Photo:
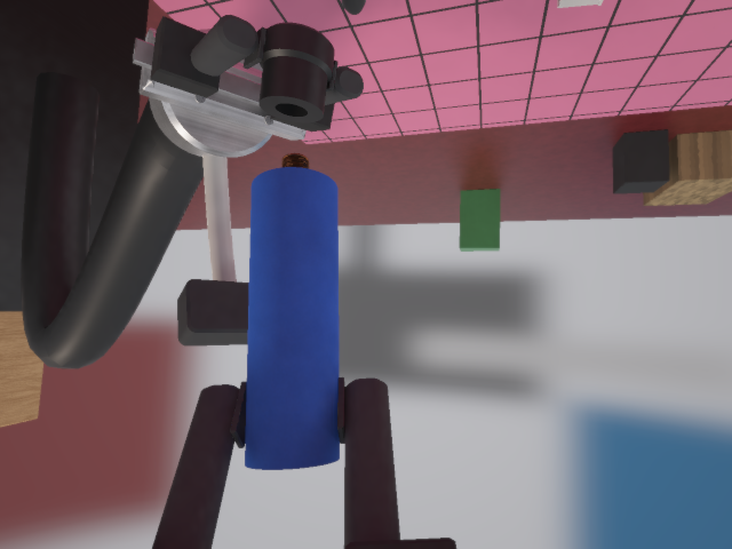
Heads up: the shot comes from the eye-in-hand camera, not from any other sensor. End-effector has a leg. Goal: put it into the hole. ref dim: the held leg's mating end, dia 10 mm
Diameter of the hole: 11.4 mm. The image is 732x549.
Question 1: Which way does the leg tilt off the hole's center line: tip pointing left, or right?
Left
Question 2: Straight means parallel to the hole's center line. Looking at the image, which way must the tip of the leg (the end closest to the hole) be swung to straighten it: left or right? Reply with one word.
right
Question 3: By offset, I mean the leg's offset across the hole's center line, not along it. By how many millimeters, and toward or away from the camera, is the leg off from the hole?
3.3 mm away from the camera.
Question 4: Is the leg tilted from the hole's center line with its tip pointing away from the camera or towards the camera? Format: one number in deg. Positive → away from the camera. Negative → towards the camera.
18.2
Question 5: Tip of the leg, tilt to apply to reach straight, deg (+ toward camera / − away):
18.2°
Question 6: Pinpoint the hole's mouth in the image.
(291,110)
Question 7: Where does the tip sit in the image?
(295,160)
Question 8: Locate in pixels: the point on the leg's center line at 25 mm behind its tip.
(295,223)
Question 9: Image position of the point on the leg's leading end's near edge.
(296,152)
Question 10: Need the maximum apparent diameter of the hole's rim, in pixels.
33
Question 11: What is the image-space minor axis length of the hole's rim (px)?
12
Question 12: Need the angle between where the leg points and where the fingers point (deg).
32.1
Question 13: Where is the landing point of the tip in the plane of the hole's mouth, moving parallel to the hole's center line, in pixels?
(300,115)
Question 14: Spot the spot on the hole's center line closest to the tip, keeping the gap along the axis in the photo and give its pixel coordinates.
(286,156)
